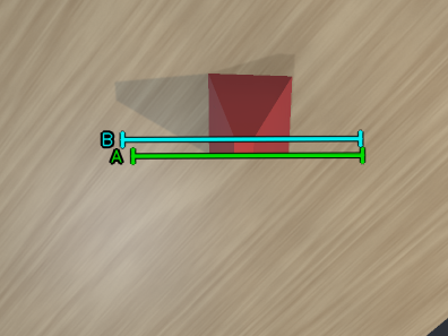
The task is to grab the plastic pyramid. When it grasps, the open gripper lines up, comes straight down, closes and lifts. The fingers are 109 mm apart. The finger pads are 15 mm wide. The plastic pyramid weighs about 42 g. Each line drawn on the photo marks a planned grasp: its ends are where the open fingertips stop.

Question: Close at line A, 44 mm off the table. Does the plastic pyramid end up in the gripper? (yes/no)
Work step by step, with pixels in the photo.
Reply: Open fingertips: [133, 156] and [362, 155]
Way in: clear.
The fingers overlap it by 15 mm from their tips.
Width at the pads: 17 mm
Once gripped, the pads press on it about 15° from head-on.
Weight: about 42 g
Center of mass: [248, 124], 5 mm horizontally from the middle of where it's gripped
The pads can hold that.
Answer: yes
